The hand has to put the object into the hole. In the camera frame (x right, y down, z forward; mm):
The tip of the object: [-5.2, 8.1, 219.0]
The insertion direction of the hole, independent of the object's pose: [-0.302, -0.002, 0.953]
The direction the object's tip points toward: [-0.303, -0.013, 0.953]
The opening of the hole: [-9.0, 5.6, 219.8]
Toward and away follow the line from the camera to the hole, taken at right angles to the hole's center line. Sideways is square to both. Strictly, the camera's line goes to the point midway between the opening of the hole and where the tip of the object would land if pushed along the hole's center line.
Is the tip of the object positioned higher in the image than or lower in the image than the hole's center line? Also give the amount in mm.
Lower, 2 mm

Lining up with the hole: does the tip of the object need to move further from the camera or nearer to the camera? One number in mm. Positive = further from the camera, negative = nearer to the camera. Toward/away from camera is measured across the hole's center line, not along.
-4

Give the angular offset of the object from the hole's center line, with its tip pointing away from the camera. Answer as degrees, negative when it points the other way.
-0.1

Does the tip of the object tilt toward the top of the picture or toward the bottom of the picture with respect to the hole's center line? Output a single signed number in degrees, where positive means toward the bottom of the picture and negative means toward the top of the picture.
-0.6
